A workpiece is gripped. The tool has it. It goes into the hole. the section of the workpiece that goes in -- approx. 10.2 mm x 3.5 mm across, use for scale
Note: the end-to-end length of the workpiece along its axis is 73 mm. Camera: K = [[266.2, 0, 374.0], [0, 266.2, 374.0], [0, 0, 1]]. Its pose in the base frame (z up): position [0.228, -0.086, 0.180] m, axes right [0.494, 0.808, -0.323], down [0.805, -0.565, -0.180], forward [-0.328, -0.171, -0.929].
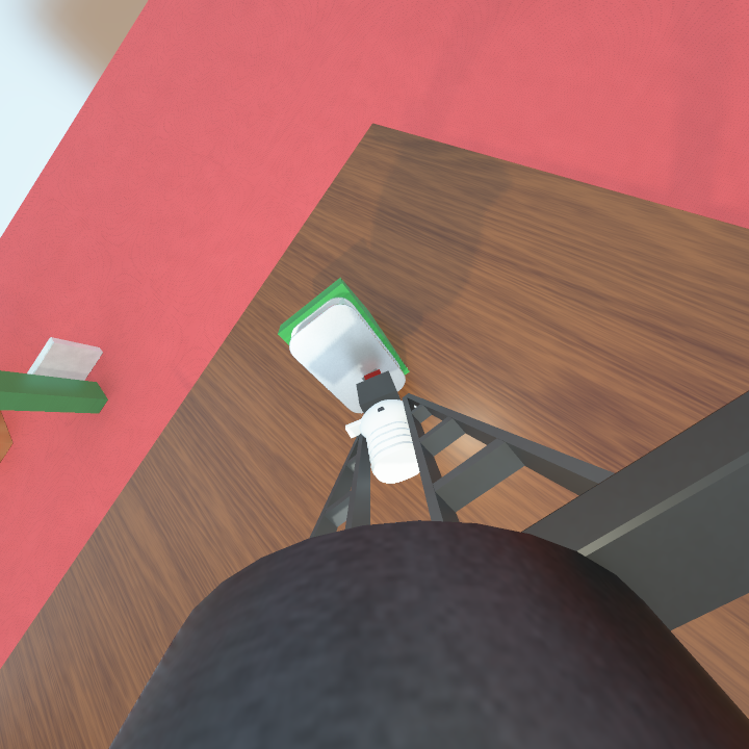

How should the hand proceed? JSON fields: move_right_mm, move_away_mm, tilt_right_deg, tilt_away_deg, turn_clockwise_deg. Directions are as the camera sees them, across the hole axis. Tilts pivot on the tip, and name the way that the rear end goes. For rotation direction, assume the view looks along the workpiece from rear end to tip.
{"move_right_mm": -1.4, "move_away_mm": 1.1, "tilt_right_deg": 1, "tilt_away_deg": 4, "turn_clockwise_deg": -14}

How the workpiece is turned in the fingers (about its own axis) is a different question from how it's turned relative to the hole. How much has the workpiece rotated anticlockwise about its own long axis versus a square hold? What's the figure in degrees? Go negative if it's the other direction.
-18.8

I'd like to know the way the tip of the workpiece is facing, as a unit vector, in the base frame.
[-0.73, 0.00, -0.68]

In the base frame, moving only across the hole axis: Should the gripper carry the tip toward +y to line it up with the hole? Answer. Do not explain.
no

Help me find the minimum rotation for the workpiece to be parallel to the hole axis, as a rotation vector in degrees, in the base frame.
[0, 4, 0]

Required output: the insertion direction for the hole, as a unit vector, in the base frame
[-0.78, 0.00, -0.62]
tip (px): (372, 374)
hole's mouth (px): (370, 375)
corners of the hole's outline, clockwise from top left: (361, 378), (375, 368), (379, 372), (365, 382)
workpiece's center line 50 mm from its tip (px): (388, 427)
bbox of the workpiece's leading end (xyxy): [364, 369, 381, 379]
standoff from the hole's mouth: 1.3 mm
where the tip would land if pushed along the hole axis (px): (372, 373)
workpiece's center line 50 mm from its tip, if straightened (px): (392, 431)
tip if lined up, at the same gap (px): (370, 376)
